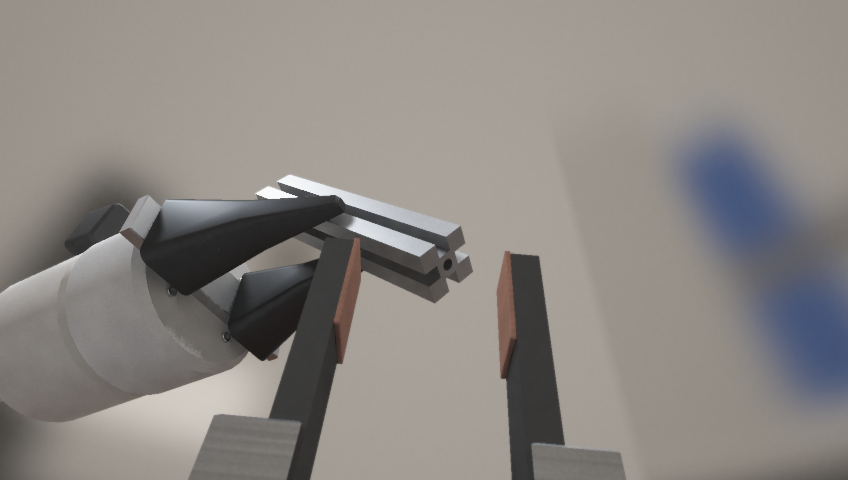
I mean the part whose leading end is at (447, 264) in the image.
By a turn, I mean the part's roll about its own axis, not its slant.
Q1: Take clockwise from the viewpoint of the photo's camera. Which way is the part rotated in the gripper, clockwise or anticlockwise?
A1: clockwise
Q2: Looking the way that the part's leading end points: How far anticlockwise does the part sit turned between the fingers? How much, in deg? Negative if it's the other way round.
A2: 15
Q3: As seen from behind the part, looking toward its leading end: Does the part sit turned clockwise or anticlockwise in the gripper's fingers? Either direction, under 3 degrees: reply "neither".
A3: anticlockwise
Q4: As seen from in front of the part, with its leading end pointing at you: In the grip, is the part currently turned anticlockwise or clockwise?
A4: clockwise
